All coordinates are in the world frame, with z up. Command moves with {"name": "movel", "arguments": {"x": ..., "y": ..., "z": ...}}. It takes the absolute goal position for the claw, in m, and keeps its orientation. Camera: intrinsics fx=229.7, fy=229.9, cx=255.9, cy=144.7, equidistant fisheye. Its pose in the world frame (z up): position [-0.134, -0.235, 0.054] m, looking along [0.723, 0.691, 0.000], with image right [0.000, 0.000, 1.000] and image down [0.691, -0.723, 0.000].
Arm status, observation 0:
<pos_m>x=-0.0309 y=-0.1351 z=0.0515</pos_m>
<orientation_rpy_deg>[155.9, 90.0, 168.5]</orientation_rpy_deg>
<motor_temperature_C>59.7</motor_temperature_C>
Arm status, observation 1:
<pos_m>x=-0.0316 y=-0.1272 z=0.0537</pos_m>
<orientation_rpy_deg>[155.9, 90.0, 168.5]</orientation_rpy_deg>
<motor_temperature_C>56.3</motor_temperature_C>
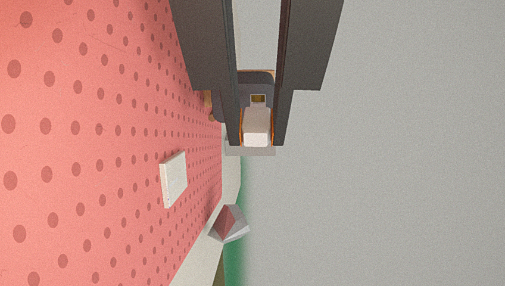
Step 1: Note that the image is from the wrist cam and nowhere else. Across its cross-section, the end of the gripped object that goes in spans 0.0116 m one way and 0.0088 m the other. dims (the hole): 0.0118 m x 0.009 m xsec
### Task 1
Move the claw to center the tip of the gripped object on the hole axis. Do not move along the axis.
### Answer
{"name": "movel", "arguments": {"x": -0.0305, "y": -0.1274, "z": 0.0535}}
